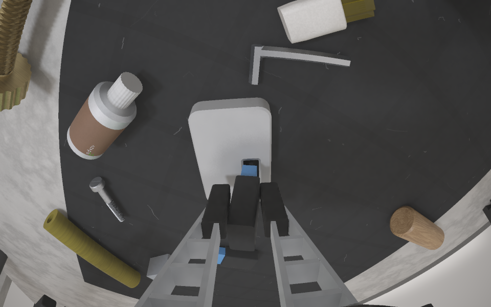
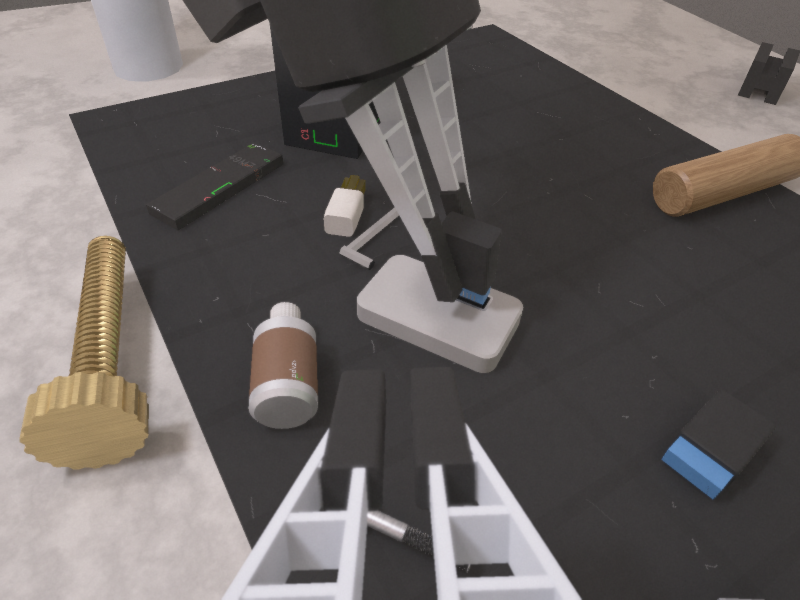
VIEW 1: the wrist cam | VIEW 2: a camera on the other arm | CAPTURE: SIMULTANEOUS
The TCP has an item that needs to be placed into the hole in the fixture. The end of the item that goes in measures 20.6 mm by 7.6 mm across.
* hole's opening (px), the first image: [251, 174]
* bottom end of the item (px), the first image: [250, 178]
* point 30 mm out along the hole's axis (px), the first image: [253, 218]
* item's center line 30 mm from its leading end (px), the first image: [243, 224]
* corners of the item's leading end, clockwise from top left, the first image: [242, 164], [257, 165], [257, 191], [244, 190]
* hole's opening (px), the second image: [465, 295]
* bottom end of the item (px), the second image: [465, 290]
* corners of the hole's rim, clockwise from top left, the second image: [447, 281], [491, 297], [483, 309], [440, 292]
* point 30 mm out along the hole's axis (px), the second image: [473, 243]
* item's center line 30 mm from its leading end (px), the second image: [468, 243]
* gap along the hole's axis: 0.0037 m
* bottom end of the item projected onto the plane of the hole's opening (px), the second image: [464, 296]
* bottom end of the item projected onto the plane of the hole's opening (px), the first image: [250, 174]
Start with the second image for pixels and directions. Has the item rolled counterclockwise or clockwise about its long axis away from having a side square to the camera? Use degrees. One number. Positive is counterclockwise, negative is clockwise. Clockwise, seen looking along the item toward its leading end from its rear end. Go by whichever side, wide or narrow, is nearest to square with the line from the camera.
-22
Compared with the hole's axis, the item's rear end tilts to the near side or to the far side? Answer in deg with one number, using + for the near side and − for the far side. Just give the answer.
8
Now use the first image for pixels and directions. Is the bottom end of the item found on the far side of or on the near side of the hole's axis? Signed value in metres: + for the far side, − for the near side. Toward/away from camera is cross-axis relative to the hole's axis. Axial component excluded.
-0.0002
